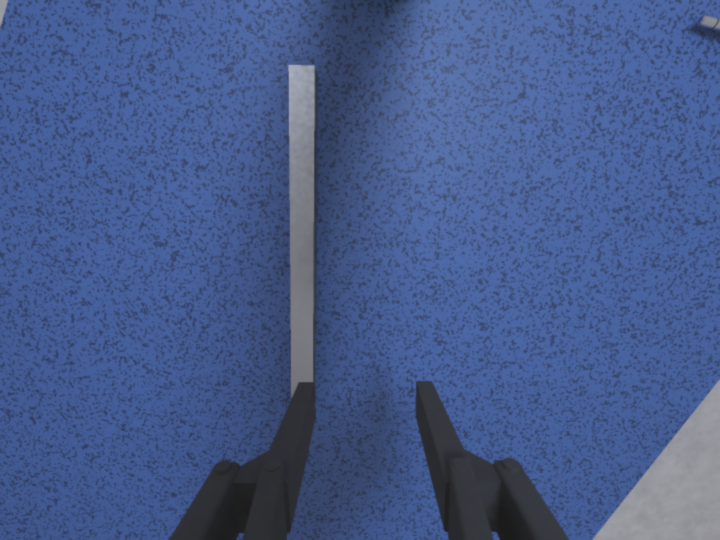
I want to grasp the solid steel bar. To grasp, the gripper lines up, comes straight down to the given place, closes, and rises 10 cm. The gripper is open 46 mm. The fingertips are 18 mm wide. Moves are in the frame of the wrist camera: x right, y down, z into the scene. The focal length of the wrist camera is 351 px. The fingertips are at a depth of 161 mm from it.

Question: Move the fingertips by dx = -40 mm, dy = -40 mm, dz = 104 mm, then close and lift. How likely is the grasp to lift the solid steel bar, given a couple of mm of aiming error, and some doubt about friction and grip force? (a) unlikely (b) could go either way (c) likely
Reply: c

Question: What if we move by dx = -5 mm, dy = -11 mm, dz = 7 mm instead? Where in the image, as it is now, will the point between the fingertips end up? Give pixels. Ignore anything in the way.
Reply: (355, 371)

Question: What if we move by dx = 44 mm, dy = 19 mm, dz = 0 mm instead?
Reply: (462, 440)

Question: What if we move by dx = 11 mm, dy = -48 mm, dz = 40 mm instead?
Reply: (383, 289)
